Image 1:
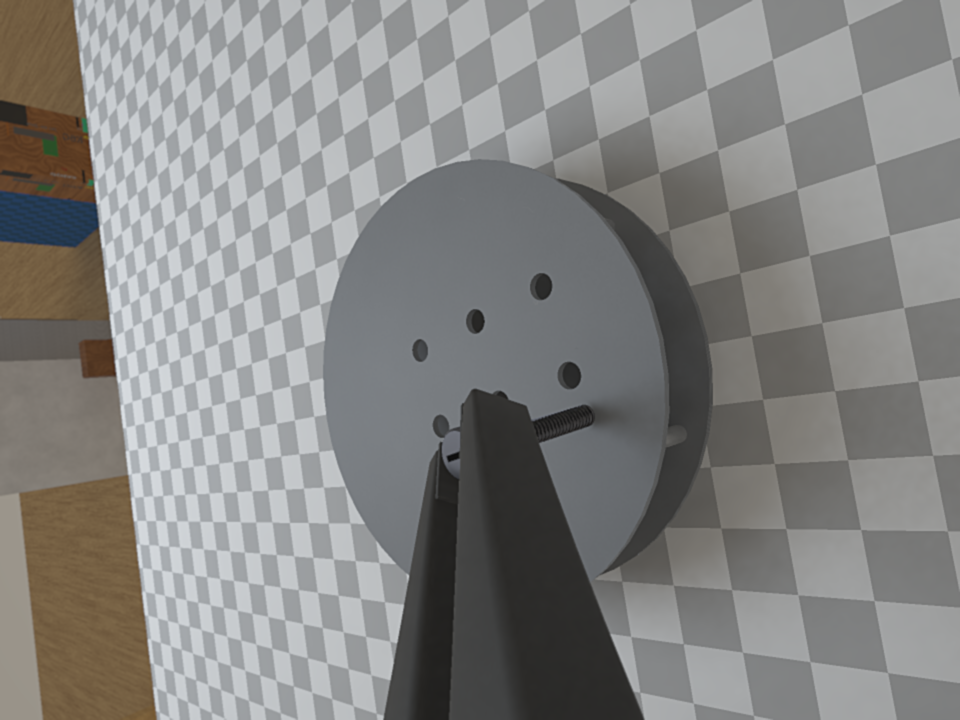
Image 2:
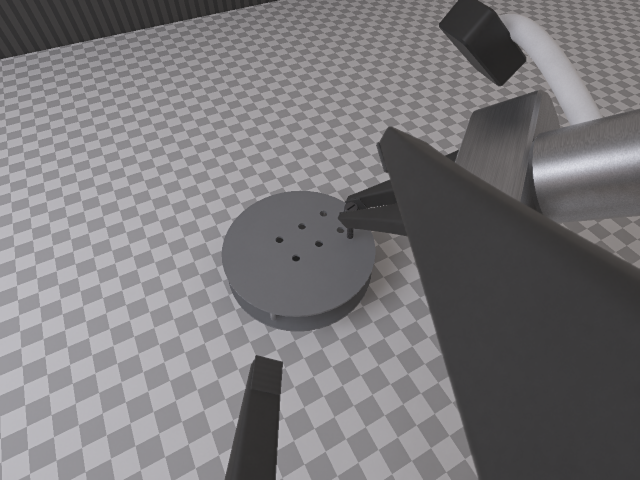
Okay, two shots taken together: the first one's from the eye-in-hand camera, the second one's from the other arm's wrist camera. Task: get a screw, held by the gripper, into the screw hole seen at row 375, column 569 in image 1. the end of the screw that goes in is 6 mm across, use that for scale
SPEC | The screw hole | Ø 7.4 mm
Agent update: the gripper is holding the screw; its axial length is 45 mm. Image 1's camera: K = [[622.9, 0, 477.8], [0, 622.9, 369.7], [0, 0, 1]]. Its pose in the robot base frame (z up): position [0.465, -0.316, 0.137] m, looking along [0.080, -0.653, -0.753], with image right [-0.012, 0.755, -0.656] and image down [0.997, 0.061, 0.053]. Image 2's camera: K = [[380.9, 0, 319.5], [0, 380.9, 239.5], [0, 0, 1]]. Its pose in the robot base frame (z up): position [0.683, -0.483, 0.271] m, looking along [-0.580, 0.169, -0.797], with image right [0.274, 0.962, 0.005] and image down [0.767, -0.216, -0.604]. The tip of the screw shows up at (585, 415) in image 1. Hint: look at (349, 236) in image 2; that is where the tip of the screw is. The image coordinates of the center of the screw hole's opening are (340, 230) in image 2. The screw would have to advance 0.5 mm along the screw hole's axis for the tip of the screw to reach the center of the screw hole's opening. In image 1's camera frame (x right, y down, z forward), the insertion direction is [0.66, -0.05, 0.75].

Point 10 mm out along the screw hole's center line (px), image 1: (547, 378)
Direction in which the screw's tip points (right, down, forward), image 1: [0.71, -0.13, 0.69]
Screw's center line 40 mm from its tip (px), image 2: (351, 210)
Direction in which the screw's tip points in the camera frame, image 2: [0.04, 0.52, 0.85]
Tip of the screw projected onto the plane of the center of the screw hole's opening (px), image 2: (349, 236)
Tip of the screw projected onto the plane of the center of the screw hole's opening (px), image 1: (586, 415)
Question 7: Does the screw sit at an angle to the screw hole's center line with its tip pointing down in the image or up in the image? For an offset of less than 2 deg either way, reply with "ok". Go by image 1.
Up
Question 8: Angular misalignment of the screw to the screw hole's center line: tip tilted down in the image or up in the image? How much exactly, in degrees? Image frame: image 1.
Up, 3.9 deg
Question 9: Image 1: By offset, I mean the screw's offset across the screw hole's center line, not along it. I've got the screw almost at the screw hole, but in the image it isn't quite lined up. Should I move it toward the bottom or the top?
top
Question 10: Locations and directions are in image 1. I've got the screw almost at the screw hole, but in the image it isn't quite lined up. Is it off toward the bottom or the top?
bottom
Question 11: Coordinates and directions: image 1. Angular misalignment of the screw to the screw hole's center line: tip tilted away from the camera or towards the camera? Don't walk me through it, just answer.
Towards
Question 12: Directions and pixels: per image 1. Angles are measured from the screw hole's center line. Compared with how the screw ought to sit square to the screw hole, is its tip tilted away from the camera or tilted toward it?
Toward it
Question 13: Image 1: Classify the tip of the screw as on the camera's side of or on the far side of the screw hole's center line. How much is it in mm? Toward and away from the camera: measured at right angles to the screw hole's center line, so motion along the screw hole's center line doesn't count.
Camera's side, 3.3 mm
